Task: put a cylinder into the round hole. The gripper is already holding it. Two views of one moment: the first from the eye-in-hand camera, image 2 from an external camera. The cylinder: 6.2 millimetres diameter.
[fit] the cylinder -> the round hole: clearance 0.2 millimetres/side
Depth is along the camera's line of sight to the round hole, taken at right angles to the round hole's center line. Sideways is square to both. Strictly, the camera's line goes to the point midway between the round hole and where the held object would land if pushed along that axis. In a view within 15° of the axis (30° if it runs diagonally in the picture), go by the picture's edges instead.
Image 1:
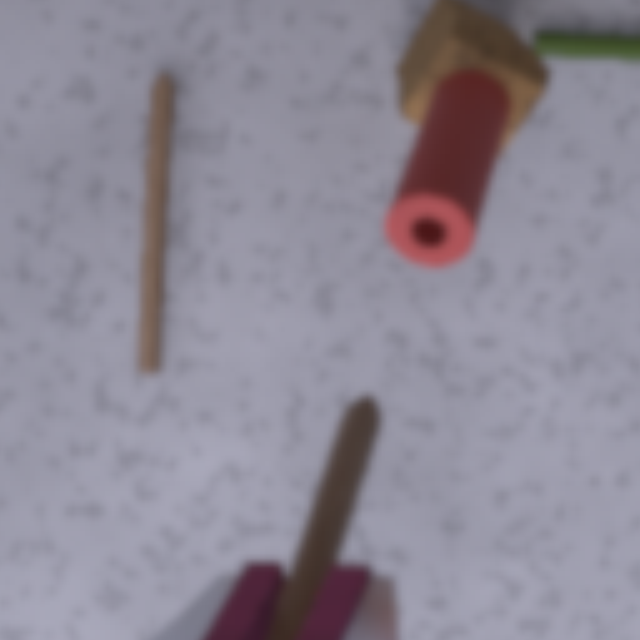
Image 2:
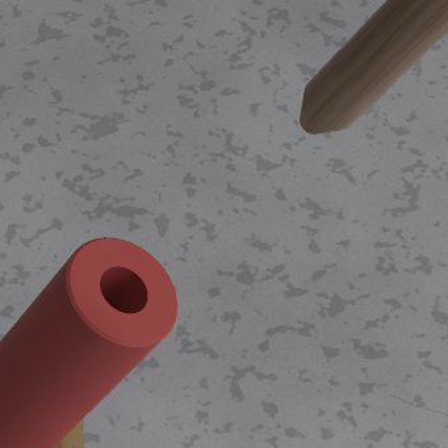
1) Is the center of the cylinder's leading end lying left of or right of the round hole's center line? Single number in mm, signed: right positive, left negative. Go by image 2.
2.6
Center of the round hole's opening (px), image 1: x=429, y=232
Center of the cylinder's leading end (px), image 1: x=368, y=400
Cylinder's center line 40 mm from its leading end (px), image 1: x=301, y=608
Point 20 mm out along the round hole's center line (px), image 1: x=405, y=307
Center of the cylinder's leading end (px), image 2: x=310, y=123
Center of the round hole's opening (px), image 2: x=124, y=290
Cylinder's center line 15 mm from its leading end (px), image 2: x=394, y=39
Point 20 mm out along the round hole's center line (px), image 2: x=201, y=205
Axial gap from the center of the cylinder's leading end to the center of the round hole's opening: 39.6 mm
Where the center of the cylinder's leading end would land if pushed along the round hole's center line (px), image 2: x=139, y=304
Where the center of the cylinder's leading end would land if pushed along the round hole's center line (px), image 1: x=419, y=240

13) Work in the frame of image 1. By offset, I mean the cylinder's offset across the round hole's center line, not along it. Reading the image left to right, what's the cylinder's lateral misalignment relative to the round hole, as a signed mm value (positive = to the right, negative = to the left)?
-1.2 mm
